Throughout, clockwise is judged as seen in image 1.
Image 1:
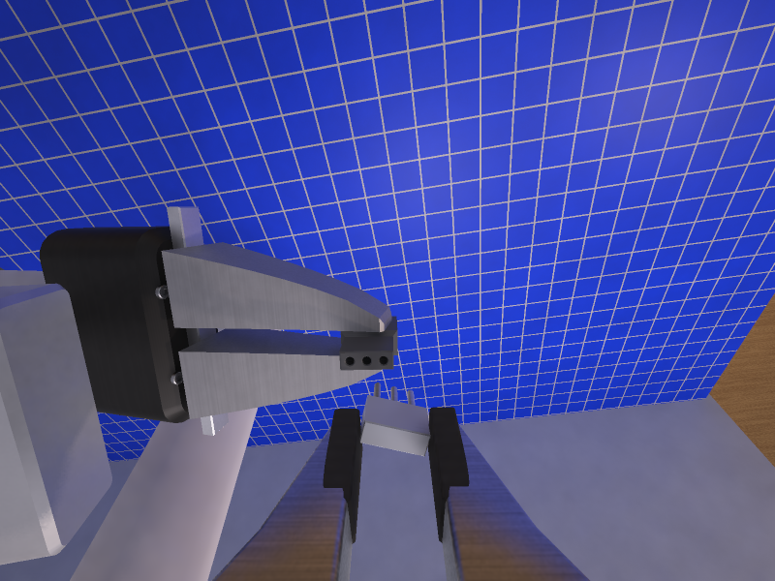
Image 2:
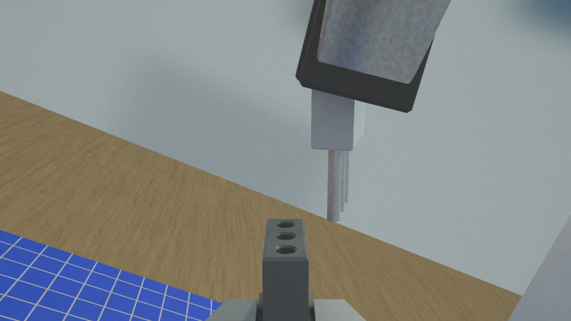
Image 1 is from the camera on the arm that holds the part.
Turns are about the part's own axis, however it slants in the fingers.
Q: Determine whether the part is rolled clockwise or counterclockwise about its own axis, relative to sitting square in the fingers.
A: clockwise
